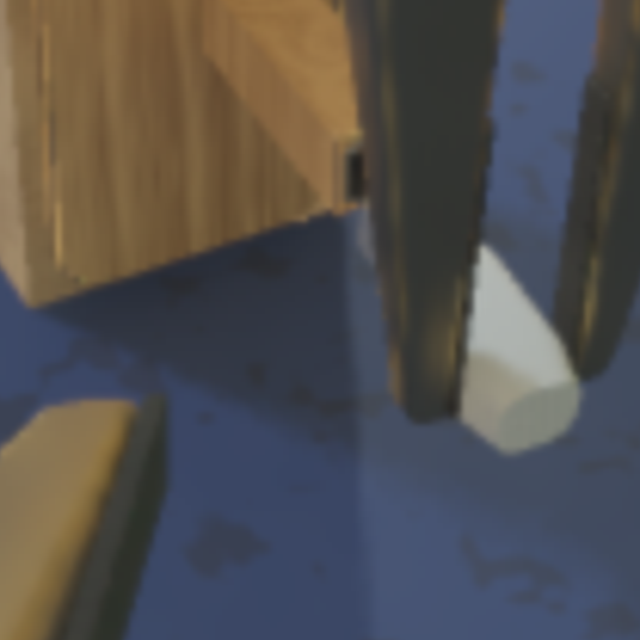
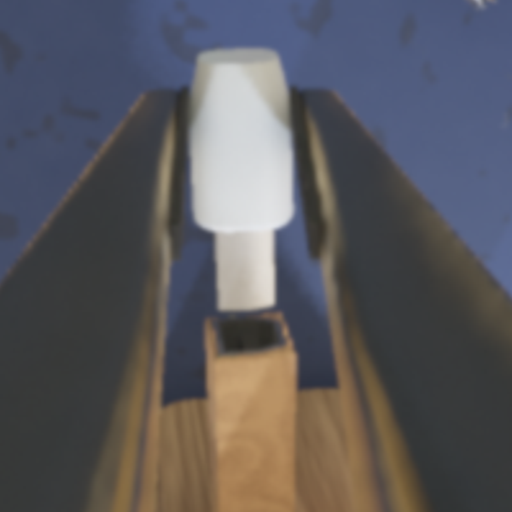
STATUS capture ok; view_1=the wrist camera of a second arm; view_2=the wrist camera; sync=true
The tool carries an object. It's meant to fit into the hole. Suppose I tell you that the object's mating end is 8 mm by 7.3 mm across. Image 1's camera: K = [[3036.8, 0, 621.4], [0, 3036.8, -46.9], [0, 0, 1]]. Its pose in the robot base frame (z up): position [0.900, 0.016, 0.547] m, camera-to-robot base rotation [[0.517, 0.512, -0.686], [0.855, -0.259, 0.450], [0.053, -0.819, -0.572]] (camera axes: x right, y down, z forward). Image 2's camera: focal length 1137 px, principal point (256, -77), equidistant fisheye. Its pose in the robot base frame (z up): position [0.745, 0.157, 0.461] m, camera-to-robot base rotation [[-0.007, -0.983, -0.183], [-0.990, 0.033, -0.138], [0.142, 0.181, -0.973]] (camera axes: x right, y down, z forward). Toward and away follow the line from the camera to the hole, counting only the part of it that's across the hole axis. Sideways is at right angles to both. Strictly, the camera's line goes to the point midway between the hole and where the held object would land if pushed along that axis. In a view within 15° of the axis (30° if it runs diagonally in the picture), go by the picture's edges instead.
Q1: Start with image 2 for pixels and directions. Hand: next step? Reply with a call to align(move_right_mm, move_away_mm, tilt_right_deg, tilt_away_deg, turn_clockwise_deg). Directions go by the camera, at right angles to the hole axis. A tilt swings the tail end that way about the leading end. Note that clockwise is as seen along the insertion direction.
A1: align(0.3, -4.9, 1, -5, -7)
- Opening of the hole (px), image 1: (377, 165)
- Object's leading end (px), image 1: (387, 214)
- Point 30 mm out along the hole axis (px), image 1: (509, 325)
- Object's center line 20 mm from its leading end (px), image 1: (474, 331)
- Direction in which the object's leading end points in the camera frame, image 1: [-0.52, -0.58, 0.63]
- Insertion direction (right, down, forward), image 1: [-0.52, -0.51, 0.69]
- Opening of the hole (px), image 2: (249, 334)
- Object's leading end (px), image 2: (246, 298)
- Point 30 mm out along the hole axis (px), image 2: (247, 125)
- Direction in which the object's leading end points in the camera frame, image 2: [0.03, 0.99, 0.10]
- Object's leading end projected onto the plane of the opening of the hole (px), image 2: (246, 316)
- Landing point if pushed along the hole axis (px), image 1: (375, 200)
